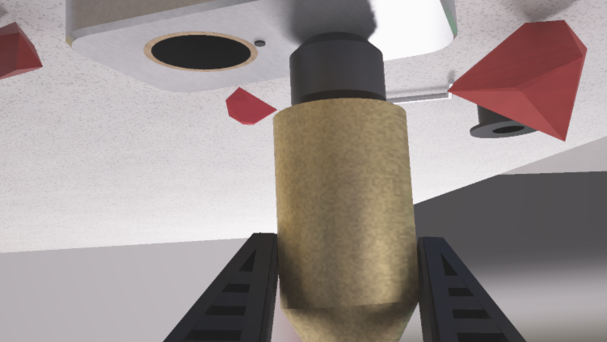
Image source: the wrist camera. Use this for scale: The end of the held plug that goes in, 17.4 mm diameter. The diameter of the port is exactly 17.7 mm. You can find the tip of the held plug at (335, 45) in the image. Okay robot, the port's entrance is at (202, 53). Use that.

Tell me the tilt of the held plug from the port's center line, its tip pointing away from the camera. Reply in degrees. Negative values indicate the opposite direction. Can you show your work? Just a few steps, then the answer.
If it were straight, the held plug would be seen about 69° from end-on
It's seen about 68° from end-on
Its back end leans 69 - 68 = 1° towards the camera, so its tip points away from the camera
Answer: +1
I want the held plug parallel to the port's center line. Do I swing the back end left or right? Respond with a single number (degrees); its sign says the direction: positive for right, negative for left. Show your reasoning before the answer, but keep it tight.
Tip at (335, 45)
50 mm back along its center line: (351, 320)
If it were straight, that would be at (355, 320)
The difference has a component of 4.5 px left
At about 5.76 px/mm, that's 4.5 / 5.76 = 0.8 mm
Its back end leans asin(0.8 / 50) = 1° that way, so its tip points right
Answer: +1
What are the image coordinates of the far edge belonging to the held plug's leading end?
(333, 57)
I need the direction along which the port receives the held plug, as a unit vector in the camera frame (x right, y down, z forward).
[-0.08, -0.99, 0.15]
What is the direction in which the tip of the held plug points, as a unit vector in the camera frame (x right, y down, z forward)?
[-0.07, -0.98, 0.16]
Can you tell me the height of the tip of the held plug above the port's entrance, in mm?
0.3 mm
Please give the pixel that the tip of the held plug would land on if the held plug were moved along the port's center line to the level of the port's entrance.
(335, 44)
